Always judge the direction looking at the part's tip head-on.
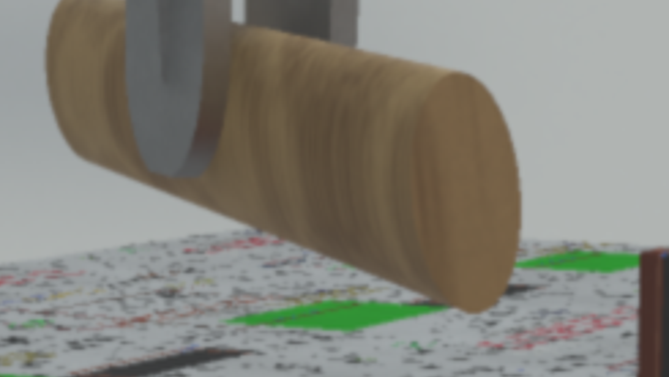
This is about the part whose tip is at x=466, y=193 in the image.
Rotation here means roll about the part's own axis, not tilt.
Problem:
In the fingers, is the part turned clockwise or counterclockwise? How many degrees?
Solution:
9° counterclockwise

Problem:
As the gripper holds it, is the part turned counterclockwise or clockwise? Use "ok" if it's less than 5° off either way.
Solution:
counterclockwise
